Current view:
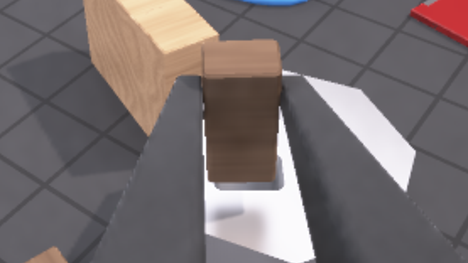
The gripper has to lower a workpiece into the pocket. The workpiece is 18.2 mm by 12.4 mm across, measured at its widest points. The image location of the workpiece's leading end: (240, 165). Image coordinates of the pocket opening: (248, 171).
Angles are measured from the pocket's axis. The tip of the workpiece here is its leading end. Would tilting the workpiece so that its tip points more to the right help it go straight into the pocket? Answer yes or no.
no
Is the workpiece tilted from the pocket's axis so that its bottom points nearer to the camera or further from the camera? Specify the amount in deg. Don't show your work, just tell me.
4° further
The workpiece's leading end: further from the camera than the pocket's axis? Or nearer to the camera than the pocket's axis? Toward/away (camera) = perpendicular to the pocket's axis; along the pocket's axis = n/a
Nearer
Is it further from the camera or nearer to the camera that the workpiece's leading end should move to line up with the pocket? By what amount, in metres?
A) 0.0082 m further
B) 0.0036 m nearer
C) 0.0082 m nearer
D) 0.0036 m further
A
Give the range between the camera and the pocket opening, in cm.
20.9 cm
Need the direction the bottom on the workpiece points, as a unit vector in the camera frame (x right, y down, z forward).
[0.06, 0.71, 0.71]
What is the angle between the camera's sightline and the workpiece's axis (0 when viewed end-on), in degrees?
38
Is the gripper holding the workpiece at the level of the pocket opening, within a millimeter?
No
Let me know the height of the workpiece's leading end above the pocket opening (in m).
0.0114
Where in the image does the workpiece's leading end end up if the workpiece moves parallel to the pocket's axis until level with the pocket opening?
(239, 192)
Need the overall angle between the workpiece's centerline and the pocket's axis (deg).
5
